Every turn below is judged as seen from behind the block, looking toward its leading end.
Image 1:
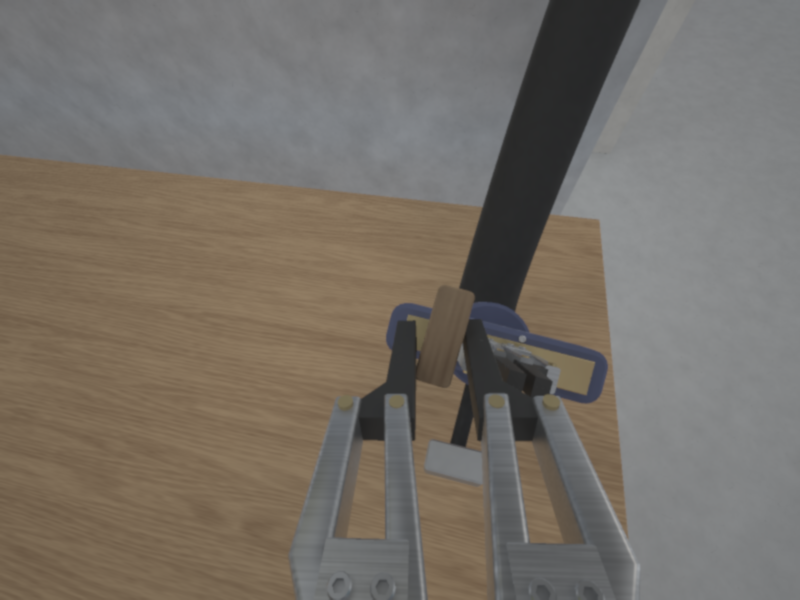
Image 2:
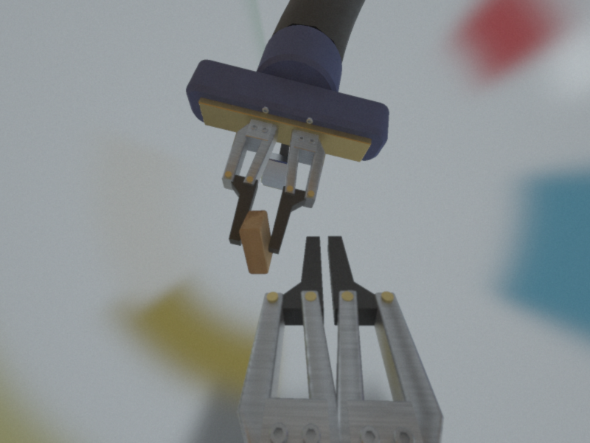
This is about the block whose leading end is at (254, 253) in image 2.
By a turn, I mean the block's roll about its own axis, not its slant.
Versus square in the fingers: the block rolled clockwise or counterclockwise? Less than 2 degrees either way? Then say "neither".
clockwise

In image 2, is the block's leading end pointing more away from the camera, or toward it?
toward

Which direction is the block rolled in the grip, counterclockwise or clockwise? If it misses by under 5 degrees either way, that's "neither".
clockwise
